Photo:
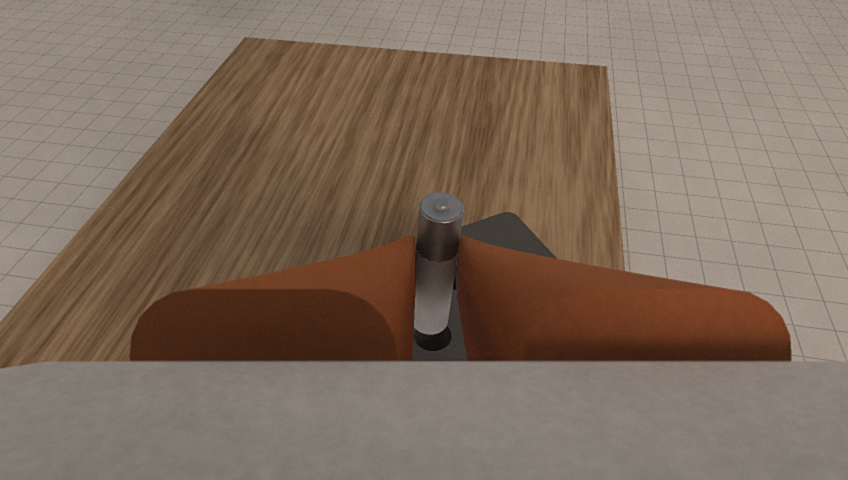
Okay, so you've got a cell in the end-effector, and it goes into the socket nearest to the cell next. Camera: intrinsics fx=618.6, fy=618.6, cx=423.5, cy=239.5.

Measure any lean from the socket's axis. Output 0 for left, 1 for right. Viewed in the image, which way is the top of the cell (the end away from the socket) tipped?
1
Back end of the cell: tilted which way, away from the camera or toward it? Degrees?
Toward the camera, 3°
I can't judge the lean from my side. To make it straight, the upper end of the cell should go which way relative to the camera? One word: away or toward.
away
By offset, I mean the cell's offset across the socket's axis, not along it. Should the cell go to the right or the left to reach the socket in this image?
The right
